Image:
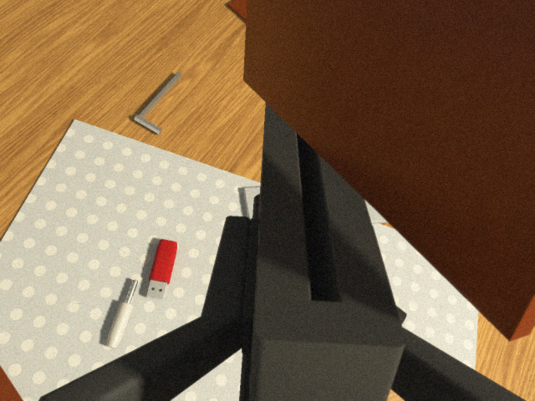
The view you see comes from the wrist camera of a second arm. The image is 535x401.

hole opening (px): [307, 151]
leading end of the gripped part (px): [333, 161]
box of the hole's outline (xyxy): [292, 83, 340, 300]
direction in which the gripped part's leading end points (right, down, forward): [-0.08, 0.83, 0.55]
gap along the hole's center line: 0.0035 m
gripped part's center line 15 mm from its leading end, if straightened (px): [349, 56]
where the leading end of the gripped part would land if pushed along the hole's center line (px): [329, 182]
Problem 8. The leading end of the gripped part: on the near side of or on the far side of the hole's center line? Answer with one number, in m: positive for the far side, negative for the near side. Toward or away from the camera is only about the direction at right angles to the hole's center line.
-0.0093
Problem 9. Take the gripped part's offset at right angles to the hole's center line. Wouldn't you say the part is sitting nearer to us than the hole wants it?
Yes
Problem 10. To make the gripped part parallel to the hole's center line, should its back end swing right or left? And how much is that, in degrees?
1° left
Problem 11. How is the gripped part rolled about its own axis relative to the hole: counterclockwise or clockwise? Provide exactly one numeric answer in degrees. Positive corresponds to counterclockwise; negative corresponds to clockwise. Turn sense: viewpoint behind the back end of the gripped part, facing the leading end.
24
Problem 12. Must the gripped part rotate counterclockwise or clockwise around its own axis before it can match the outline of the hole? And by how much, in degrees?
24° clockwise
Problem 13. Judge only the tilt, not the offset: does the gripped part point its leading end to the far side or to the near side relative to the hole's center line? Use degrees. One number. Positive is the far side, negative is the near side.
1
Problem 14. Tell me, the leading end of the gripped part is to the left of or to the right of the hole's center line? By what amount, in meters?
0.0041 m right
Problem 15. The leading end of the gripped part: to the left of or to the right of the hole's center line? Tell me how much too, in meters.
0.0041 m right
